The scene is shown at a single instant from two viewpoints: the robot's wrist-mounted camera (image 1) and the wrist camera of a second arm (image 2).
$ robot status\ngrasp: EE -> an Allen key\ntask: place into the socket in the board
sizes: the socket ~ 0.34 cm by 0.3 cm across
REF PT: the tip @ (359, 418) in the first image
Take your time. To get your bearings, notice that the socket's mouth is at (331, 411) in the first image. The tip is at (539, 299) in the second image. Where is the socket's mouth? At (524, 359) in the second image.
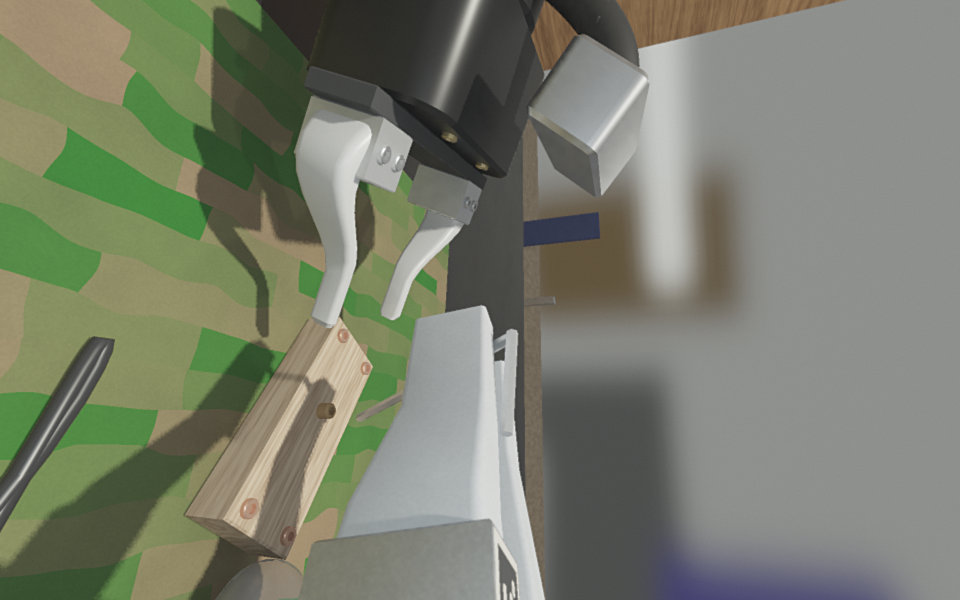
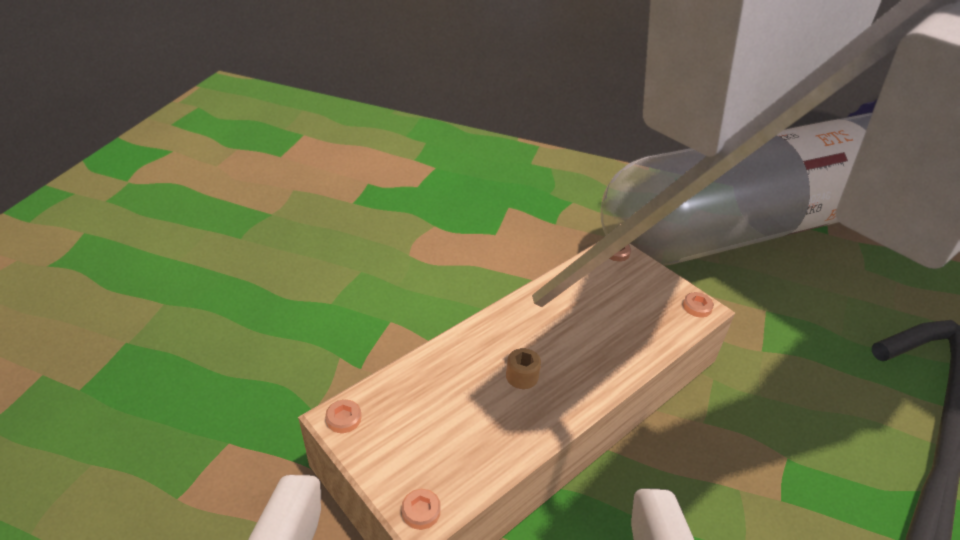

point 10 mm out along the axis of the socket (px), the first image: (354, 411)
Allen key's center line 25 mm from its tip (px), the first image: (399, 396)
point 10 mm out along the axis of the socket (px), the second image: (529, 319)
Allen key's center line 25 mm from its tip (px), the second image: (621, 236)
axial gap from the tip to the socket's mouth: 13 mm
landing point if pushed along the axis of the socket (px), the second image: (532, 350)
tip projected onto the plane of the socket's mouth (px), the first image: (329, 417)

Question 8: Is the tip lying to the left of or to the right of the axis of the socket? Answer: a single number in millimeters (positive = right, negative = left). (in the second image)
1

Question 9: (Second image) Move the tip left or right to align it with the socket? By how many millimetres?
1 mm left

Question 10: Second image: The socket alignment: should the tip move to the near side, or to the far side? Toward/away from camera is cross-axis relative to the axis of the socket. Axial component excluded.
near side

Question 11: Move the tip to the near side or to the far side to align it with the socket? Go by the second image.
near side

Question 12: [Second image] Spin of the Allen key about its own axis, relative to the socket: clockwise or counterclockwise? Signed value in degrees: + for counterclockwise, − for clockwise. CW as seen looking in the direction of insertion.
7

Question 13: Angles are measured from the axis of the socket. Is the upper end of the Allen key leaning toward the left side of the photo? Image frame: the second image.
No

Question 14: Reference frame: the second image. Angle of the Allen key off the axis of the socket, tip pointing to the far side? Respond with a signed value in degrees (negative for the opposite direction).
21

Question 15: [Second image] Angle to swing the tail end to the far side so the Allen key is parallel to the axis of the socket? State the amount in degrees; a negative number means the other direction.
21

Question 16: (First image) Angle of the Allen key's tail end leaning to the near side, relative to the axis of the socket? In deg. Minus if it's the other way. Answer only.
26
